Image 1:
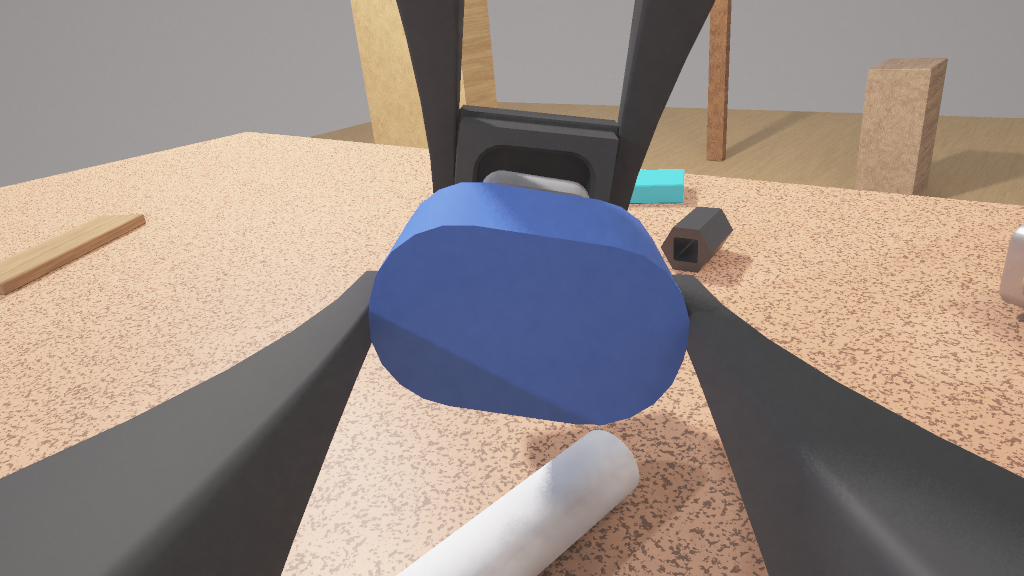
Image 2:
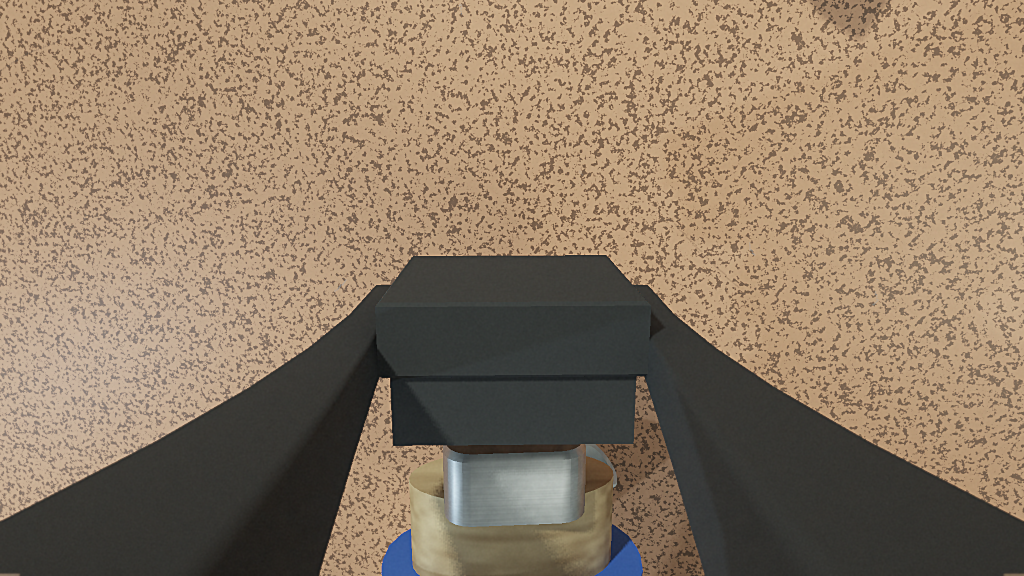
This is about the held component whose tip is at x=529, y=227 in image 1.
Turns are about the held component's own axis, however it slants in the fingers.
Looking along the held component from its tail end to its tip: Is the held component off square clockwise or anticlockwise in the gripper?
Clockwise

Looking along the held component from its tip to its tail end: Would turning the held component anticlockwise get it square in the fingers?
No

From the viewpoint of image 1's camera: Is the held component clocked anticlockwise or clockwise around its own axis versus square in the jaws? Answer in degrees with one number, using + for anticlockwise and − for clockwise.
-8

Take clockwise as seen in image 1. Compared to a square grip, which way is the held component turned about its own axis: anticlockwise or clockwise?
Clockwise

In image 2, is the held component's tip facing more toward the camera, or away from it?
Toward
